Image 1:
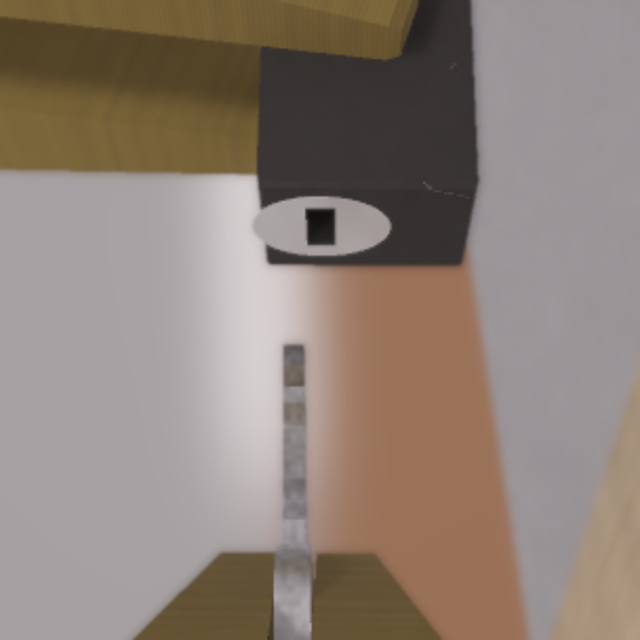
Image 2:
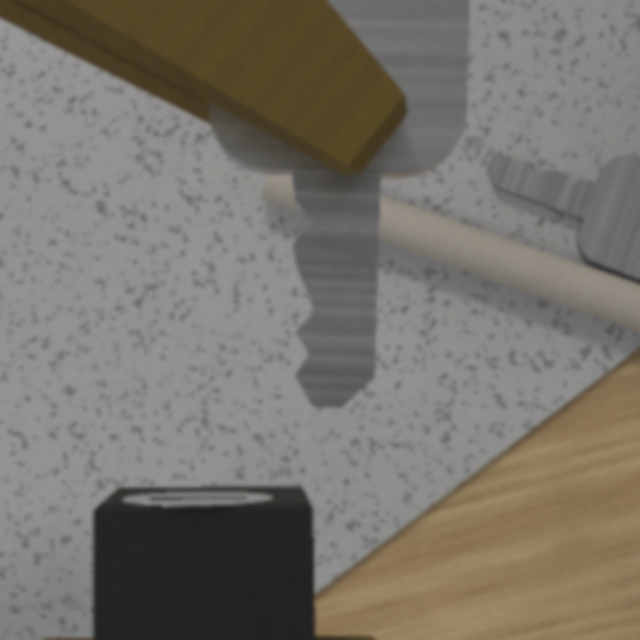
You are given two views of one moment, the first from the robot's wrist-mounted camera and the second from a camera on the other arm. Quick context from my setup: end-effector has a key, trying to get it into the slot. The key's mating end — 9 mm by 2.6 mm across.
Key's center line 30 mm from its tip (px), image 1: [296, 621]
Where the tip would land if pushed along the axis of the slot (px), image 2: [328, 500]
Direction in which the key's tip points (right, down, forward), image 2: [-0.04, 1.00, -0.07]

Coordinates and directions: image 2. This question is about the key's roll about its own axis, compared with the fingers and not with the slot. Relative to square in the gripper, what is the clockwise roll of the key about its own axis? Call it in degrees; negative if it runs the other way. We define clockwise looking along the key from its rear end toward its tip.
0

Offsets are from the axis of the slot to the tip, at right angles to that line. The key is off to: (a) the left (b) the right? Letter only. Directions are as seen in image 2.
b
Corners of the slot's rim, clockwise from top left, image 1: [305, 207], [335, 207], [335, 245], [307, 245]

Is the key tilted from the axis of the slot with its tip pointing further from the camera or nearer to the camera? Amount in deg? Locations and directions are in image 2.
Nearer, 1 deg

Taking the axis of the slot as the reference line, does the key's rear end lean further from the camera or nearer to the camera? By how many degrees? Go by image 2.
Further, 1 deg
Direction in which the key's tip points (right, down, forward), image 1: [-0.01, -0.93, 0.38]
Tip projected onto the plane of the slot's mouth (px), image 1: [295, 273]
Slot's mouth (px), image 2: [197, 498]
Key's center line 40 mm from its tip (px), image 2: [339, 4]
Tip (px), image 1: [294, 347]
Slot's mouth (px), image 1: [320, 227]
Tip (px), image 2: [326, 407]
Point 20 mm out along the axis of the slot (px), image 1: [318, 406]

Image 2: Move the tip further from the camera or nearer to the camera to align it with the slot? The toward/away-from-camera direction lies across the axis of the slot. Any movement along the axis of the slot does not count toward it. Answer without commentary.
Further

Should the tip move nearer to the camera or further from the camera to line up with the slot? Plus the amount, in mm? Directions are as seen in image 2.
Further, 3.0 mm
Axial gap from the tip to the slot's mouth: 9.0 mm

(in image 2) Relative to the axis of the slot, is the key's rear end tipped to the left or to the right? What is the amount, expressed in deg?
Right, 3 deg

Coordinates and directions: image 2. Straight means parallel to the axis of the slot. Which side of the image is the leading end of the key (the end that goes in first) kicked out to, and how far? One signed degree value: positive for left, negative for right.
3°
